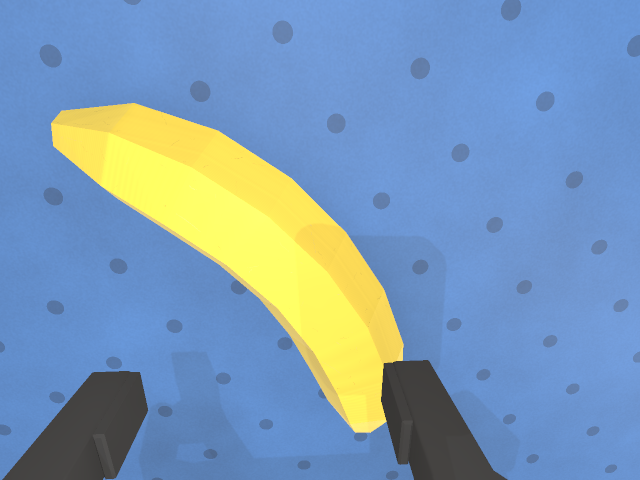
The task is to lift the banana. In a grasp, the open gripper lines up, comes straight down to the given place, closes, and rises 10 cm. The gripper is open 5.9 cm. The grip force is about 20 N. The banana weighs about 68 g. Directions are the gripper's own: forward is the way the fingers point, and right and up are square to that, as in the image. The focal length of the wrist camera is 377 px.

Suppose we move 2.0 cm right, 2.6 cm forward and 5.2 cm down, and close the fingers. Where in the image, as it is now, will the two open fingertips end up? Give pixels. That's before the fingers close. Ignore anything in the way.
(253, 449) and (413, 442)

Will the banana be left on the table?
Yes.
